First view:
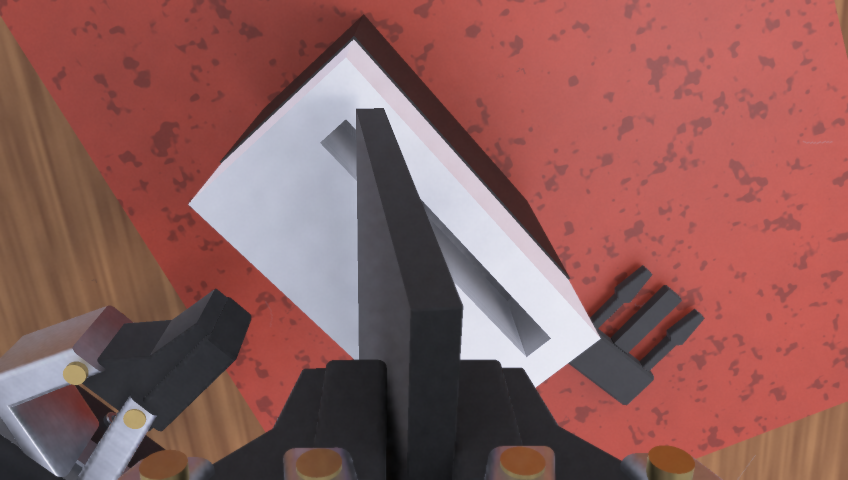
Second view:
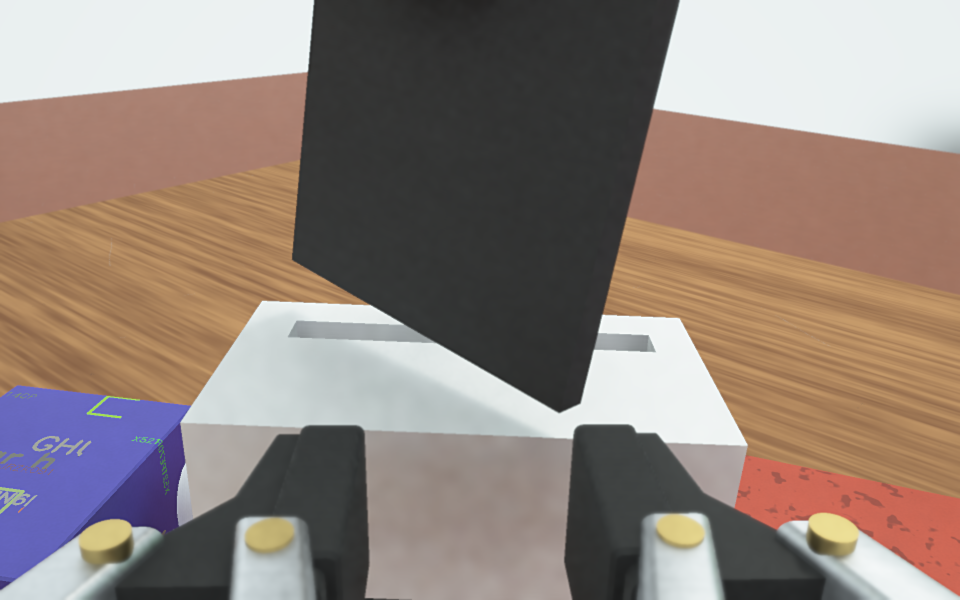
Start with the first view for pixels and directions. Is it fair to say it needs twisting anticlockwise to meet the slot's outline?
Yes
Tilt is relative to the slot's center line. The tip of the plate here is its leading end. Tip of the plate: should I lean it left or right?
Right.
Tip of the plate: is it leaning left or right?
Left.
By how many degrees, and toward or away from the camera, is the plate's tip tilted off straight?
4 degrees, toward the camera.
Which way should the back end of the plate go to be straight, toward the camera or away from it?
Toward the camera, by 4°.
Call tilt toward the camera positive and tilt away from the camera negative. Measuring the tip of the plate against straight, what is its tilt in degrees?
+4°
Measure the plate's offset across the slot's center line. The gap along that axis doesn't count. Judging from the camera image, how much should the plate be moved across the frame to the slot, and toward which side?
14.9 mm toward the right
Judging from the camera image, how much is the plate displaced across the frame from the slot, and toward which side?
14.9 mm toward the left
